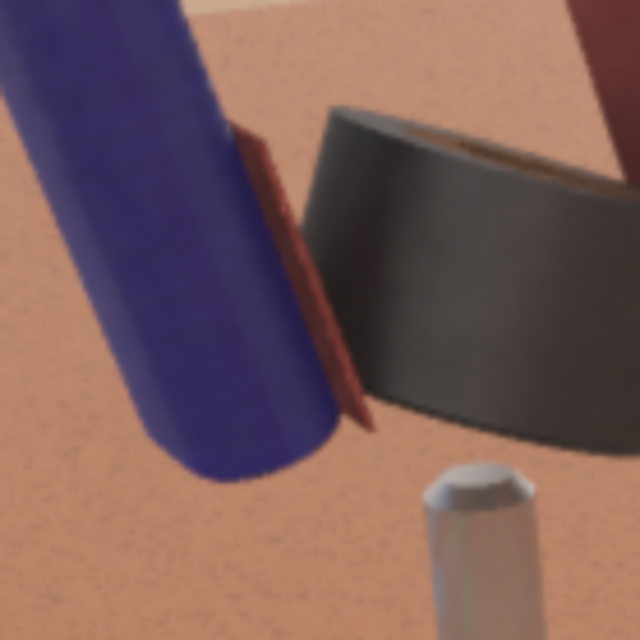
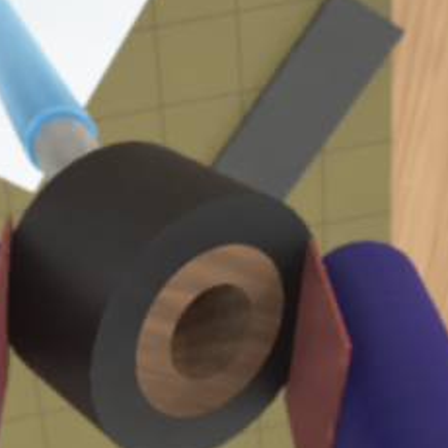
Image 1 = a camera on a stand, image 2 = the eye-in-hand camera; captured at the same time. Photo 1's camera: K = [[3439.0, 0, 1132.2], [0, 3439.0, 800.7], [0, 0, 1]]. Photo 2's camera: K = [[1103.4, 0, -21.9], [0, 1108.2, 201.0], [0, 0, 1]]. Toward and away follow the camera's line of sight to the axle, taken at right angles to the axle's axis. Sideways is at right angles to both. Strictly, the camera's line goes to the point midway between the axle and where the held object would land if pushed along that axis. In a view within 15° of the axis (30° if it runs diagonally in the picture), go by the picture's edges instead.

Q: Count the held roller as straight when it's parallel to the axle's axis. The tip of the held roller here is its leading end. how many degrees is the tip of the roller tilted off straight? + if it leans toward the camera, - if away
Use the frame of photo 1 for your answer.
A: +9°
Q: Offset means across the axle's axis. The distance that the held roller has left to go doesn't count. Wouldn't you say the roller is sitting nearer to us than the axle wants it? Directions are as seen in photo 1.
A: Yes
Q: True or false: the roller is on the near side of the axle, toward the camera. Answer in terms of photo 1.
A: True
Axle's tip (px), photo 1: (477, 474)
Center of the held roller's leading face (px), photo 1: (466, 400)
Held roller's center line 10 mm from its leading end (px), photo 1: (497, 280)
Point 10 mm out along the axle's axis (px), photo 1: (466, 357)
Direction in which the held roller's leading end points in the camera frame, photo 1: [-0.29, 0.94, 0.19]
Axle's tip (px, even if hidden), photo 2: (104, 219)
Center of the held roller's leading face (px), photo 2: (107, 263)
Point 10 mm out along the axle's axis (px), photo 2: (124, 254)
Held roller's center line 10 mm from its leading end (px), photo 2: (157, 296)
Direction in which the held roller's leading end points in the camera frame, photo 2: [-0.49, -0.33, 0.81]
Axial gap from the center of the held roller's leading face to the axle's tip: 7.2 mm
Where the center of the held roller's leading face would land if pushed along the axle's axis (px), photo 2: (93, 238)
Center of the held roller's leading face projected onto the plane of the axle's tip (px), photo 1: (474, 486)
